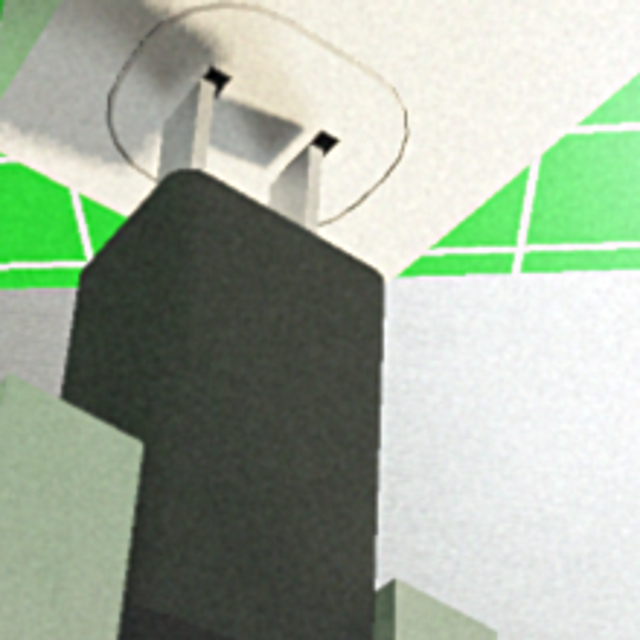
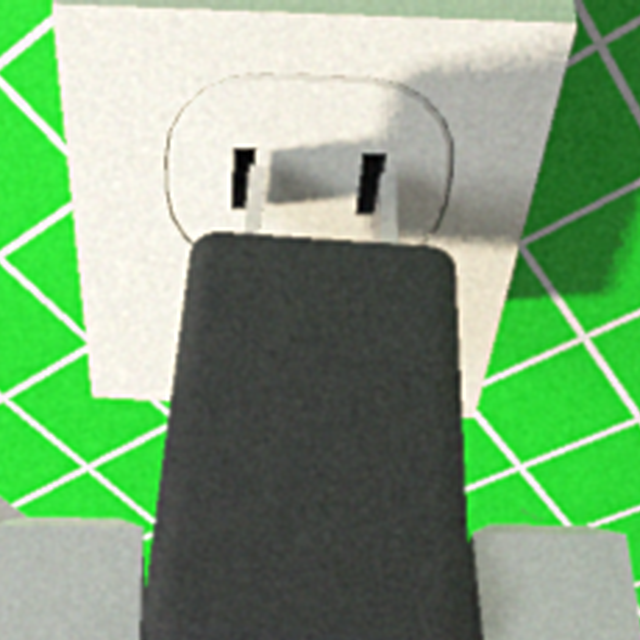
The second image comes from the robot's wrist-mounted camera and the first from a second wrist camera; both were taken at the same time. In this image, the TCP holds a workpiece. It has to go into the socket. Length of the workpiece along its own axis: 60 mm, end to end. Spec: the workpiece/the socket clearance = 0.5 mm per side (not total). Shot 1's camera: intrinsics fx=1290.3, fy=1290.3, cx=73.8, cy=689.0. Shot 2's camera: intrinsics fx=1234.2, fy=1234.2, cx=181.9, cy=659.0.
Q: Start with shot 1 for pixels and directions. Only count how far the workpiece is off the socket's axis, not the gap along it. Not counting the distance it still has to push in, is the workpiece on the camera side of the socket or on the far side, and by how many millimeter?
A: On the camera side, 0.9 mm.

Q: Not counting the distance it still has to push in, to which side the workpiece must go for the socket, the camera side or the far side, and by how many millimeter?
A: To the far side, 0.9 mm.

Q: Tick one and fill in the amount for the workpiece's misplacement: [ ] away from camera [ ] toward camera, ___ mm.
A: Toward camera, 0.9 mm

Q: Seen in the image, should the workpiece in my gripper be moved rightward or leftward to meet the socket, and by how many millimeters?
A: Rightward, 1.1 mm
